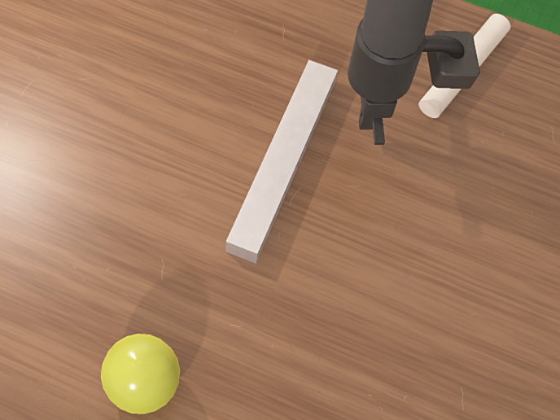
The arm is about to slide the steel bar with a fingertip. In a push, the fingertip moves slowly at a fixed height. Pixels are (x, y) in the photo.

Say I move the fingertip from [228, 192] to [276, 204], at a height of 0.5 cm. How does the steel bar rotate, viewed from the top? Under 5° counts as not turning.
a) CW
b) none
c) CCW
c
